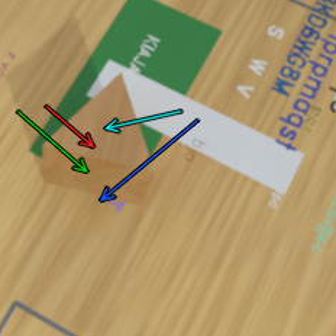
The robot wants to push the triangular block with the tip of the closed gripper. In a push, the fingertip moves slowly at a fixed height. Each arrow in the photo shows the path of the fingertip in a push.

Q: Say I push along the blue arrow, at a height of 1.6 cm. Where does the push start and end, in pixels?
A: From (197, 120) to (101, 199)

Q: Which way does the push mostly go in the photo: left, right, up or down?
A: left

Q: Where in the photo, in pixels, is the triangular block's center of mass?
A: (102, 148)

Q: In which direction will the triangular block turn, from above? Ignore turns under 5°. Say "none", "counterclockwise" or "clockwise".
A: clockwise
